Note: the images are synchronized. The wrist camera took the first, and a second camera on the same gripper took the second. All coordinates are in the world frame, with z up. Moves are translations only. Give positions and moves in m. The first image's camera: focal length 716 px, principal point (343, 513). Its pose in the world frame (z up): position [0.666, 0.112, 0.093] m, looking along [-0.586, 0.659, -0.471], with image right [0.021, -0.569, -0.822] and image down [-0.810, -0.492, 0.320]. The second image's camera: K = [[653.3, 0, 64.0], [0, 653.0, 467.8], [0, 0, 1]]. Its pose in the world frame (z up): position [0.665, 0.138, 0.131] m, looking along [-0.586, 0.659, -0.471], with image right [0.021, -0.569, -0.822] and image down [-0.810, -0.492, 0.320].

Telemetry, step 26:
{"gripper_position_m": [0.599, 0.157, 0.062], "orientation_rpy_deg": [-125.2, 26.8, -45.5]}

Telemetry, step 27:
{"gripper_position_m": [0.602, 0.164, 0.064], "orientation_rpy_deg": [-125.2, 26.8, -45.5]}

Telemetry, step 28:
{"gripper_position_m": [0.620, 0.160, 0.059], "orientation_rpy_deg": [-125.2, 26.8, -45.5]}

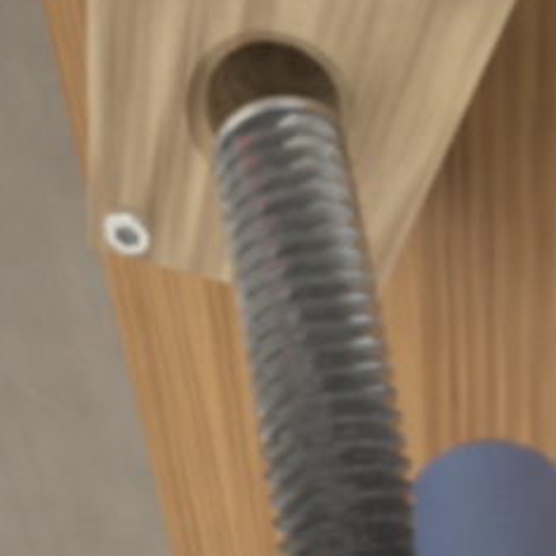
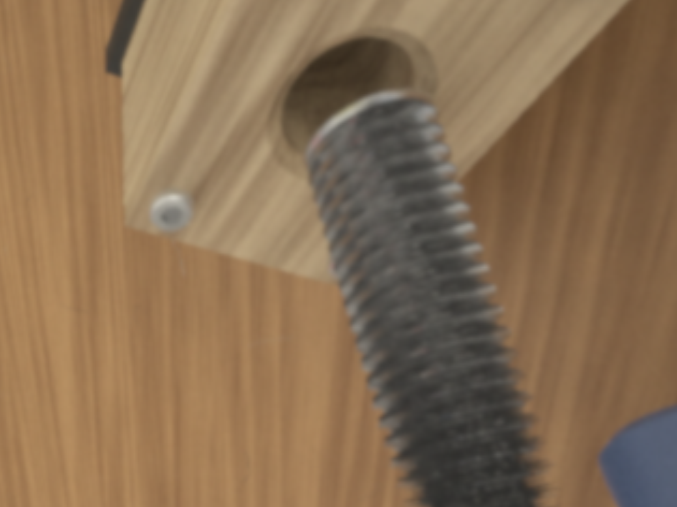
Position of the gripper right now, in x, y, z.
[0.620, 0.160, 0.059]

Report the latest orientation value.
[-125.2, 26.8, -45.5]

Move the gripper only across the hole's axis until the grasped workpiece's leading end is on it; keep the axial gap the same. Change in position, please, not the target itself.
[0.000, 0.001, 0.001]
